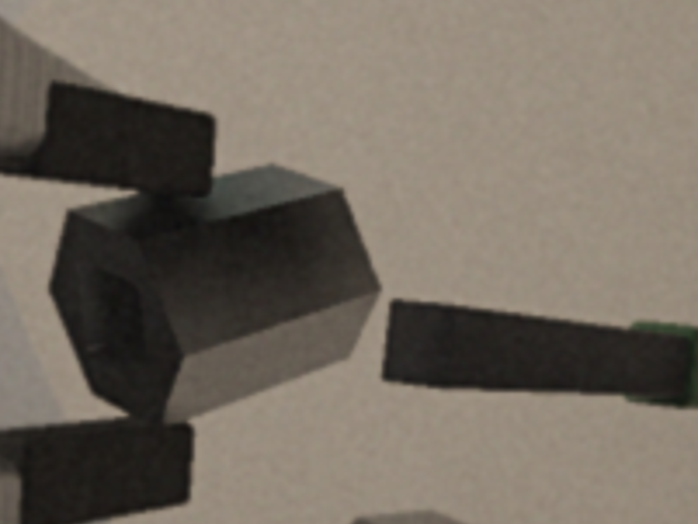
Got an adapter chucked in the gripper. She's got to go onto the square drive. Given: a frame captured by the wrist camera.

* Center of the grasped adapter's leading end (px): [313, 260]
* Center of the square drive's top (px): [418, 343]
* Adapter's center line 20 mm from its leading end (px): [134, 314]
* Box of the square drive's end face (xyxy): [380, 298, 457, 390]
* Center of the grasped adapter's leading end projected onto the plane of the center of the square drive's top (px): [395, 273]
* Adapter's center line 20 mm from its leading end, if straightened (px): [152, 235]
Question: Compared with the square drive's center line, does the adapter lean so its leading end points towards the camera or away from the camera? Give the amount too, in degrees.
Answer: Towards, 9°
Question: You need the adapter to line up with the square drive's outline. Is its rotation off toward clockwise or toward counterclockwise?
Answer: It's off toward clockwise.
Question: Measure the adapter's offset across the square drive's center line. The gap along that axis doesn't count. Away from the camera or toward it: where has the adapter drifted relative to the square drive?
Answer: Away from it
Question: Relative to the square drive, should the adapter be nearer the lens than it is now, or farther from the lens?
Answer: Nearer
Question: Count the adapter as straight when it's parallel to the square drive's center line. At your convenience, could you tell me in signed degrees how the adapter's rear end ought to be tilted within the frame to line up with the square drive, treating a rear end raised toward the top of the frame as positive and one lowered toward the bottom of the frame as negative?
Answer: +22°
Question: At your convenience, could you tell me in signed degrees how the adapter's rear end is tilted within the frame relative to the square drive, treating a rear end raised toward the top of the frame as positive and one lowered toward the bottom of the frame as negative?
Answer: -22°
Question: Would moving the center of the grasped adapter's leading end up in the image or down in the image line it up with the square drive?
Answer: Down
